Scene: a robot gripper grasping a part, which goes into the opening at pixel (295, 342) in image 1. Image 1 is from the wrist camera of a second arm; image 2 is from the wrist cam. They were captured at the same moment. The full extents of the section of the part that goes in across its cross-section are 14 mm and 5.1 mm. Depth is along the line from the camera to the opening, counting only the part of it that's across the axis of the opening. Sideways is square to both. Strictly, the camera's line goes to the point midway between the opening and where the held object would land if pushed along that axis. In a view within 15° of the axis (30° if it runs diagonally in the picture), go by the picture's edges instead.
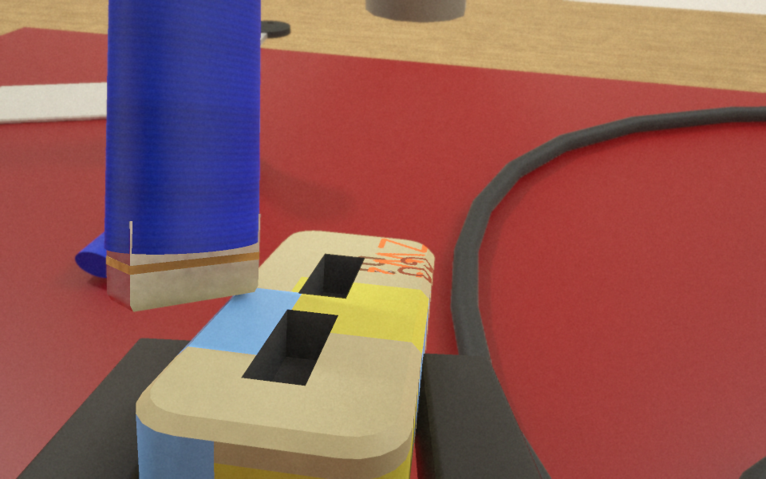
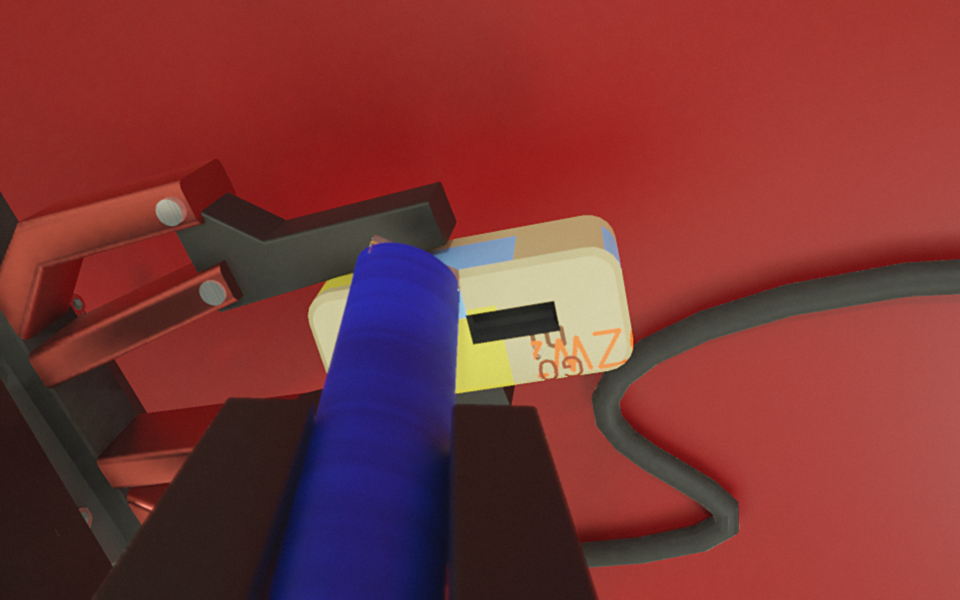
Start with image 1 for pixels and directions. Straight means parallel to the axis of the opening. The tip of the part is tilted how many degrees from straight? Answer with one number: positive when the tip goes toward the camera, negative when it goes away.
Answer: +7°
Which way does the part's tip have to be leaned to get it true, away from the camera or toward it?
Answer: Away
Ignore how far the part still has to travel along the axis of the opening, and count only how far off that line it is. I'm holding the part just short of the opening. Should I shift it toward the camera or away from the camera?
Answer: I should shift it toward the camera.
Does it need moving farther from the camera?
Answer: No.
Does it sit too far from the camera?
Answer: Yes.
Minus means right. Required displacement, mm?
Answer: -10 mm
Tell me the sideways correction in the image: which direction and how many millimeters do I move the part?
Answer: Right, 10 mm
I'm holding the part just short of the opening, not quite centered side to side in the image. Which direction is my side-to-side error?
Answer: Leftward.
